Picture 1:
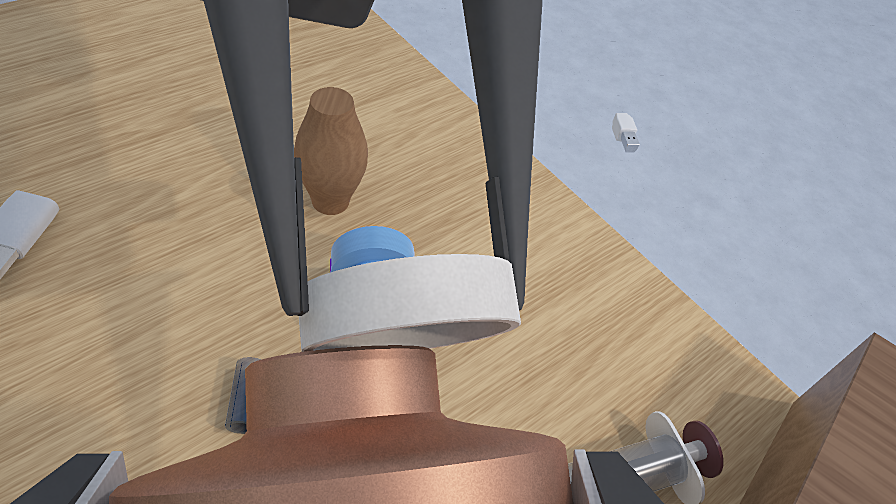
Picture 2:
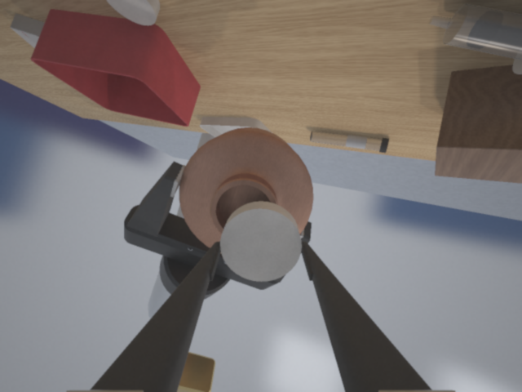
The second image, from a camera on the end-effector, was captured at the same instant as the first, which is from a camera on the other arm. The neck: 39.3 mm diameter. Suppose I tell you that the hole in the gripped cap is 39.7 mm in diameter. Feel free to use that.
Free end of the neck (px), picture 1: x=341, y=359
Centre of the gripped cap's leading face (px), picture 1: x=412, y=340
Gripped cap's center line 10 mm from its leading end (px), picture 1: x=406, y=291
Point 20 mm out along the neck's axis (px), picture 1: x=336, y=266
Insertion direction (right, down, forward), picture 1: [0.10, 0.96, -0.25]
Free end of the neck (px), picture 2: x=244, y=212
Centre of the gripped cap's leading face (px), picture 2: x=261, y=236
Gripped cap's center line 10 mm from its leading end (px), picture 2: x=260, y=245
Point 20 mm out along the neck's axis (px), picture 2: x=241, y=227
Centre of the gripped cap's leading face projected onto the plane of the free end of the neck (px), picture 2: x=261, y=235
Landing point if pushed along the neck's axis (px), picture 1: x=413, y=346
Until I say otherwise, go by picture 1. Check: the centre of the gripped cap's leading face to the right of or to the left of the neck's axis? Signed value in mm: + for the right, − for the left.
+15
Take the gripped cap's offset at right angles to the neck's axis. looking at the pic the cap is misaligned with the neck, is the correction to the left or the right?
to the left
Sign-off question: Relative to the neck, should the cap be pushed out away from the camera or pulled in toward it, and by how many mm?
Out away from the camera, 10 mm
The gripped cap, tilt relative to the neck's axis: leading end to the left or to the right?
Right
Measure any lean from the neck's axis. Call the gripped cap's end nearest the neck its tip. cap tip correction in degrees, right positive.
-2.0
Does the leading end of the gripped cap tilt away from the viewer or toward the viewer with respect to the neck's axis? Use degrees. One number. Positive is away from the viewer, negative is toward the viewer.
+0.7
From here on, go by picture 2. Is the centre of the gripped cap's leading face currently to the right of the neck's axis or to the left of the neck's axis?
Right
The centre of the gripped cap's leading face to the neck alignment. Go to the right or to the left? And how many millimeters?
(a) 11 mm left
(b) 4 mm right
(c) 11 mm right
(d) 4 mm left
a
